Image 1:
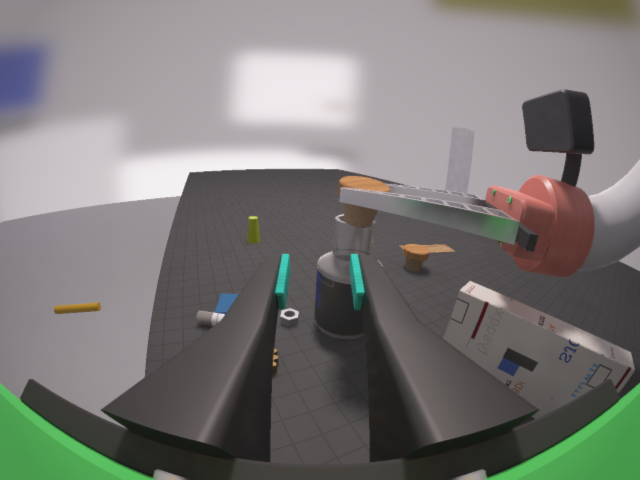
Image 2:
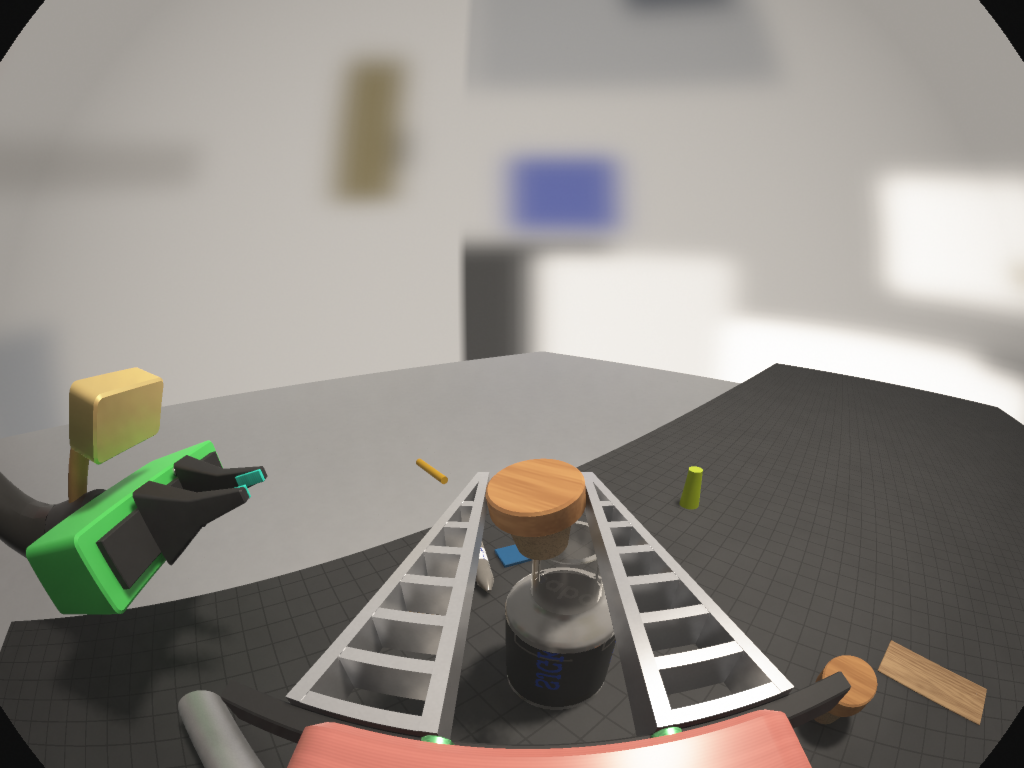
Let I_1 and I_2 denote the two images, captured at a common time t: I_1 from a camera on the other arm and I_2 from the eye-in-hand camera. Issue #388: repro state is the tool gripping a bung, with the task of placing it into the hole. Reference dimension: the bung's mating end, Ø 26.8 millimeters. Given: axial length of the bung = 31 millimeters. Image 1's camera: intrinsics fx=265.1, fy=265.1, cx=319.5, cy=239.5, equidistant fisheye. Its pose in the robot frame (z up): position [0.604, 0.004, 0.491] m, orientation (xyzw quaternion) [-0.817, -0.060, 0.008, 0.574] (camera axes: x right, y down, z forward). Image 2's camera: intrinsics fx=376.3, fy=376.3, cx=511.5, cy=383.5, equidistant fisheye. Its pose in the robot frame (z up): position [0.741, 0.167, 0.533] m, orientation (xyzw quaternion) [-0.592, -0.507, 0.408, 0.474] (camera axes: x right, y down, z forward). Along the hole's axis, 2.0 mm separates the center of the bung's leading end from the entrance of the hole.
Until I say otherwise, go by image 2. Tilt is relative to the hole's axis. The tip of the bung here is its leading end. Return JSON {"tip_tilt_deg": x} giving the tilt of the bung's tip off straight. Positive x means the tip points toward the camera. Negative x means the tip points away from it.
{"tip_tilt_deg": -7}
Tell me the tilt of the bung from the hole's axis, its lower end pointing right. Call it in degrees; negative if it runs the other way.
7
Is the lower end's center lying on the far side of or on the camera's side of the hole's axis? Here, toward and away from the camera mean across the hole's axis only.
camera's side
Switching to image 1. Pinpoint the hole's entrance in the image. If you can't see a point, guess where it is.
(355, 219)
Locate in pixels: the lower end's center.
(358, 221)
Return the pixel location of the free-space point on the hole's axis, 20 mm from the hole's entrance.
(357, 195)
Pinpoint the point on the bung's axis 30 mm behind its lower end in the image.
(365, 184)
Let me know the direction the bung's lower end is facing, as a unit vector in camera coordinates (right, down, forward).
[-0.12, 0.86, 0.49]
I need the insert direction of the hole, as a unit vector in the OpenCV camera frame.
[-0.06, 0.94, 0.34]
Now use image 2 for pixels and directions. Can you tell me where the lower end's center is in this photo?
(542, 542)
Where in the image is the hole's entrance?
(571, 540)
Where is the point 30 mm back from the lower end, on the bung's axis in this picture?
(534, 484)
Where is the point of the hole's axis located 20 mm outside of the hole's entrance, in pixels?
(574, 500)
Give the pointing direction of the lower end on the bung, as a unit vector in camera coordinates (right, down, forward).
[0.14, 0.94, 0.31]
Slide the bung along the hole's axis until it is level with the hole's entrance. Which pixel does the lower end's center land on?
(542, 545)
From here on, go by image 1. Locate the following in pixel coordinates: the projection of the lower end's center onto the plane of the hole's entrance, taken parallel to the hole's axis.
(357, 223)
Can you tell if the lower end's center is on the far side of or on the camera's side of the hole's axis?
camera's side
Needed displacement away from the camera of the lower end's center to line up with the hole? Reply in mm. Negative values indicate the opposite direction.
13
